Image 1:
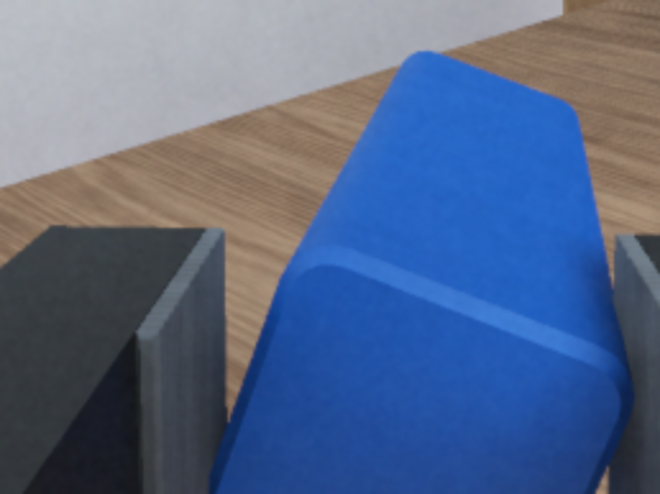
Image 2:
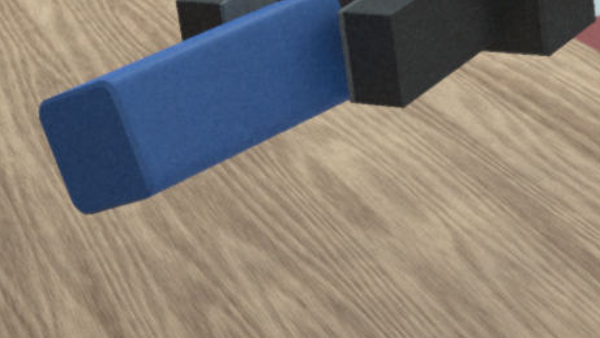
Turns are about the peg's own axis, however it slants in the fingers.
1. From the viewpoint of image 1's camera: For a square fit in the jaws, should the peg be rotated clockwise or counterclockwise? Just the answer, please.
counterclockwise
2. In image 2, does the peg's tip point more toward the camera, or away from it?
toward
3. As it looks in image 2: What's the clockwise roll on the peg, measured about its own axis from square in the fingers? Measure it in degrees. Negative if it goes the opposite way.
-20
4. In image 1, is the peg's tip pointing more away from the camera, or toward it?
away
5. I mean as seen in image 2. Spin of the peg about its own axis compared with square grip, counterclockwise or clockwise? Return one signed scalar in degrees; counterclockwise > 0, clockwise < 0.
20
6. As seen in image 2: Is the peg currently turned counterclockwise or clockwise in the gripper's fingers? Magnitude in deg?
counterclockwise, 20 degrees
